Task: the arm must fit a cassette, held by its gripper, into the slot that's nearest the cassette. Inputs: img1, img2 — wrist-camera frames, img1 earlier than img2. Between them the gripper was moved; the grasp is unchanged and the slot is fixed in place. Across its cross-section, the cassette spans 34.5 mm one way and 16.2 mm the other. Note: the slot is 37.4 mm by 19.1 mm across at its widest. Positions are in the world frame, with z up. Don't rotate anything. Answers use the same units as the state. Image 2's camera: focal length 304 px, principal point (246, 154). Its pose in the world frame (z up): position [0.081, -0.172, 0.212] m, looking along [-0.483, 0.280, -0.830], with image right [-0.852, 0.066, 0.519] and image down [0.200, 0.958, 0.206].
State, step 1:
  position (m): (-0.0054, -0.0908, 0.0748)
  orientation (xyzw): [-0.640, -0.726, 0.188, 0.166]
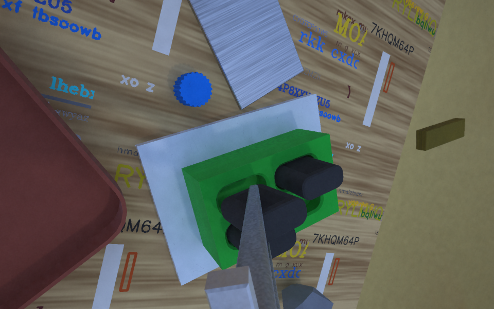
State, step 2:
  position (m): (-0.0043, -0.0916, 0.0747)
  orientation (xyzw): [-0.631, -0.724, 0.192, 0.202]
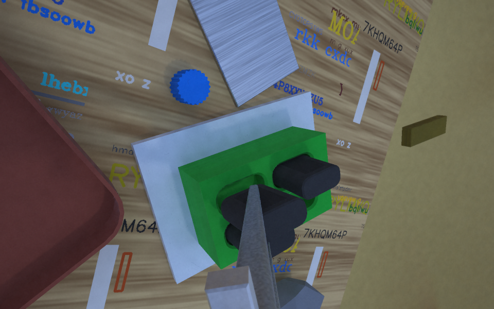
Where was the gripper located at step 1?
(-0.0054, -0.0908, 0.0748)
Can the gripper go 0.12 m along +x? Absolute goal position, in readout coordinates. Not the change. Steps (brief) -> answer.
Now at (-0.0043, -0.0916, 0.0747)
Move by (0.1200, 0.0000, 0.0000)
x: -0.0043 + 0.1200 = 0.1157
y: -0.0916 + 0.0000 = -0.0916
z: 0.0747 + 0.0000 = 0.0747
=> (0.1157, -0.0916, 0.0747)
